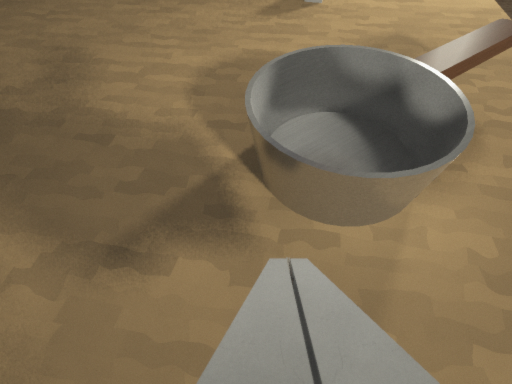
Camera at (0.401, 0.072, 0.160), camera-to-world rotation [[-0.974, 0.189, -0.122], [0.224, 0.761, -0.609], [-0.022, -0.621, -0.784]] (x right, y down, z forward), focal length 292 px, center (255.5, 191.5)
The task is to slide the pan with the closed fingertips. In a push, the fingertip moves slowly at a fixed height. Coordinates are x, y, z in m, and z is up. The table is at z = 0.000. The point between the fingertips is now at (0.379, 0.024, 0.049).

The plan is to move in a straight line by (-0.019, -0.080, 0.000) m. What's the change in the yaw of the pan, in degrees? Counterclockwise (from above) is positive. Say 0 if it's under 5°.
-14

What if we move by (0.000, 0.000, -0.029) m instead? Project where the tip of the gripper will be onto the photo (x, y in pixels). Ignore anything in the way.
(284, 288)

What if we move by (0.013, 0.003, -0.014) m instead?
(259, 288)
